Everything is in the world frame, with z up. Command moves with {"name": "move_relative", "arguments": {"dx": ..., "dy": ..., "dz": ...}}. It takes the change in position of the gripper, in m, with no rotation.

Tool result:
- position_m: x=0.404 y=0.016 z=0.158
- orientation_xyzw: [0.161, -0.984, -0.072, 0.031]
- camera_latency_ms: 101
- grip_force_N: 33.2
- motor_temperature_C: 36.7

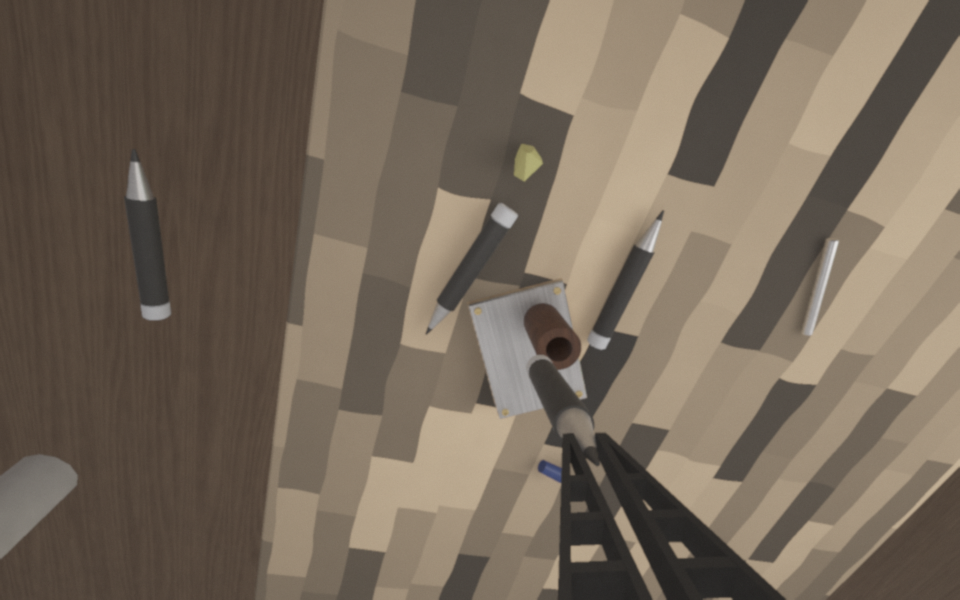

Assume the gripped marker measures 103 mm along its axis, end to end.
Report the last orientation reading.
[0.161, -0.984, -0.072, 0.031]

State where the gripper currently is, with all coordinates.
x=0.404 y=0.016 z=0.158
